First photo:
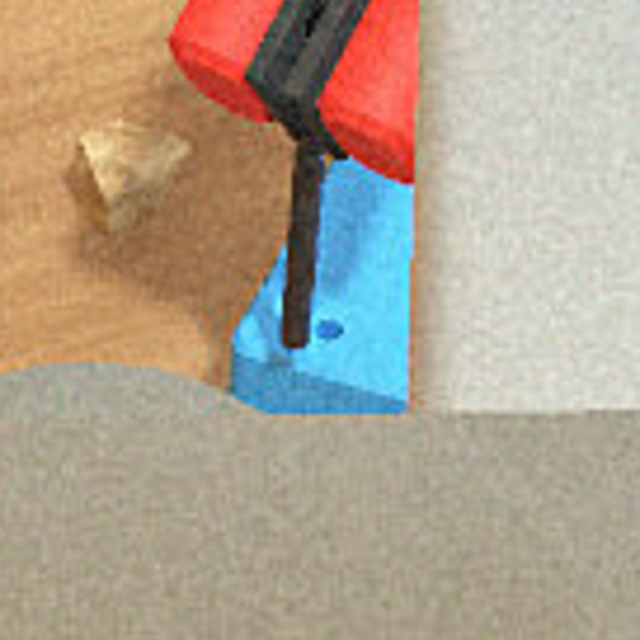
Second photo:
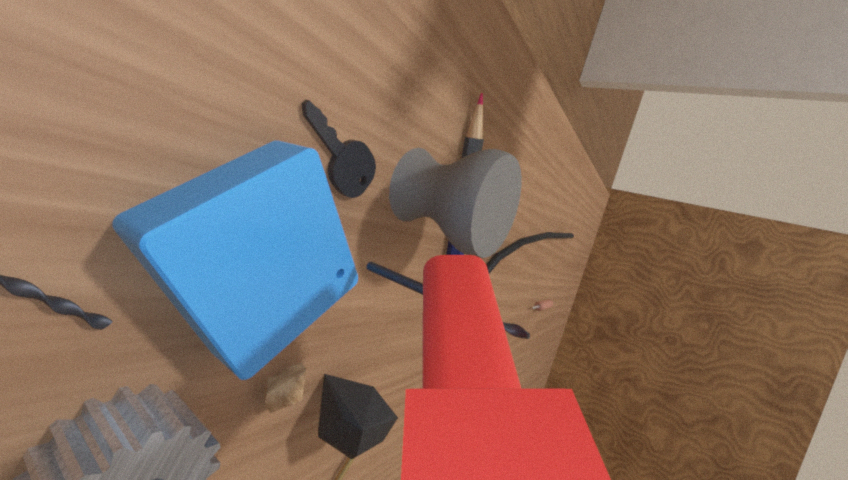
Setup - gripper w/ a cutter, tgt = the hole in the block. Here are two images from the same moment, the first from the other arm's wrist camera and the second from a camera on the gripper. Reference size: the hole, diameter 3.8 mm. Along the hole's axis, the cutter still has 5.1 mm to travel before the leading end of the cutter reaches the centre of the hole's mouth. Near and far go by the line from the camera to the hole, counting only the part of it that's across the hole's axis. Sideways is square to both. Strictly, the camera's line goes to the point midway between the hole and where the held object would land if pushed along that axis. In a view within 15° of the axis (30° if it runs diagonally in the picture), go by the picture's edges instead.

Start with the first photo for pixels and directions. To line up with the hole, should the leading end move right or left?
Right
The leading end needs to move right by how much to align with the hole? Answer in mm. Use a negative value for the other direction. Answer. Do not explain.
3.7
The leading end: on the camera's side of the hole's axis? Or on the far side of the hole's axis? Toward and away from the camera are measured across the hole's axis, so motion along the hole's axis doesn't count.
Camera's side
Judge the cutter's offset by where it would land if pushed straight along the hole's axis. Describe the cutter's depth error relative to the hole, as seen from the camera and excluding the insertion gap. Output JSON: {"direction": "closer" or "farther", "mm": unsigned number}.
{"direction": "closer", "mm": 8.8}
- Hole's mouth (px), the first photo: (327, 329)
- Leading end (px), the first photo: (294, 342)
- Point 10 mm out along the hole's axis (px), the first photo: (333, 265)
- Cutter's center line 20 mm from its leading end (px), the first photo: (305, 209)
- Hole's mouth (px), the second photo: (340, 273)
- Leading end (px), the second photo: (369, 265)
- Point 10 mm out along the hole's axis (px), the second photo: (359, 283)
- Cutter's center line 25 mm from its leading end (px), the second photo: (422, 289)
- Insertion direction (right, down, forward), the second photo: [-0.79, -0.28, 0.54]
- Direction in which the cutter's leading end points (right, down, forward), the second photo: [-0.80, -0.28, 0.54]
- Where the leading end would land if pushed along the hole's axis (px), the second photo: (359, 261)
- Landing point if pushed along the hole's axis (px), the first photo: (291, 375)
